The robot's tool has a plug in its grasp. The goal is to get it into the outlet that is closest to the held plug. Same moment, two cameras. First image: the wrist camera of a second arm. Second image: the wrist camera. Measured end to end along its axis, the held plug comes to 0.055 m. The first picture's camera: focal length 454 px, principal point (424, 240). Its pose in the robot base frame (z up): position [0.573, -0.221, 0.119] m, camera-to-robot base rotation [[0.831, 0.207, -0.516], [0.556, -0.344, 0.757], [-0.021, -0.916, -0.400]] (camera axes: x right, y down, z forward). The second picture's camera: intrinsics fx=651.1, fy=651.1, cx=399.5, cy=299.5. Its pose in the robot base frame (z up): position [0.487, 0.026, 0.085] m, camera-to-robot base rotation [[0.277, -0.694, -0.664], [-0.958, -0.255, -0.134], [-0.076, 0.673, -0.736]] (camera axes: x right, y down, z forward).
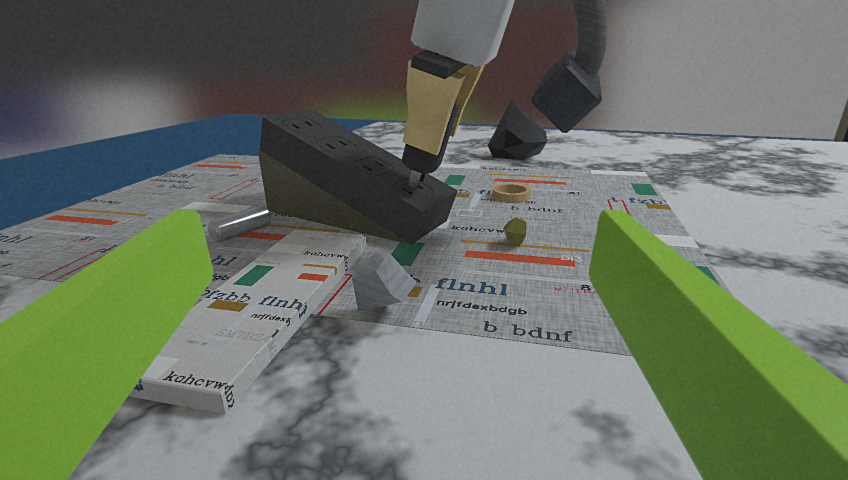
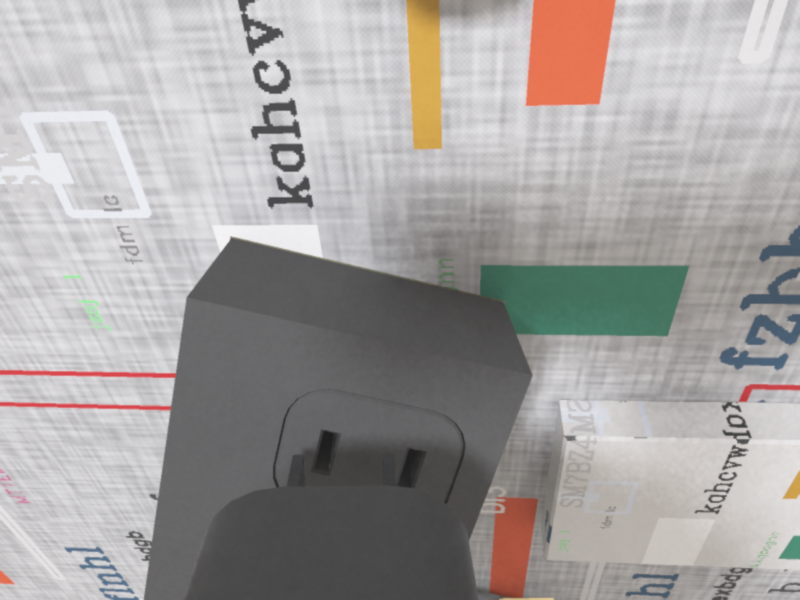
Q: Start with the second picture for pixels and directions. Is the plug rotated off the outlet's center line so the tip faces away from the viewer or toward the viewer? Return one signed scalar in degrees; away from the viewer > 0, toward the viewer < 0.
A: -1

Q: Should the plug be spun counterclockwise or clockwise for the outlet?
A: Clockwise

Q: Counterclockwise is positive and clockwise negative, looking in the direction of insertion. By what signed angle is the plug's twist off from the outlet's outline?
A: +14°

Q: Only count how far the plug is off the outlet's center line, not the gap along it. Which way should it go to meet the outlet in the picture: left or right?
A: Right

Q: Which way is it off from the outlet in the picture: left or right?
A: Left

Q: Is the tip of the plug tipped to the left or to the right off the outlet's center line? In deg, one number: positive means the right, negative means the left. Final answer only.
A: -1
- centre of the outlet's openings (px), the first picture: (412, 188)
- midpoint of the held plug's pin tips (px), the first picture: (415, 183)
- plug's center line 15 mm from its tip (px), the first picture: (421, 163)
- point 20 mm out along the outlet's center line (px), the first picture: (421, 161)
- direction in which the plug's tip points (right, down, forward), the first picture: [-0.25, 0.79, 0.56]
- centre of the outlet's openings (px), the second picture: (368, 461)
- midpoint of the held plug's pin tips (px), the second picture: (344, 470)
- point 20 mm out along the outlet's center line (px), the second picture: (362, 566)
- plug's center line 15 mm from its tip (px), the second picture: (338, 550)
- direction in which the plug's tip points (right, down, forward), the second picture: [-0.03, -0.41, 0.91]
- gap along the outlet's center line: 2 mm
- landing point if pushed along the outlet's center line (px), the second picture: (345, 460)
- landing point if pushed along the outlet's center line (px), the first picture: (414, 186)

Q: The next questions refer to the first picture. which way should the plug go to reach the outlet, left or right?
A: left

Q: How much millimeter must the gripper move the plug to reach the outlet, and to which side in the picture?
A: 1 mm to the left

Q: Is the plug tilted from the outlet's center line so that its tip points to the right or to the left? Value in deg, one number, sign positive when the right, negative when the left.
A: 1
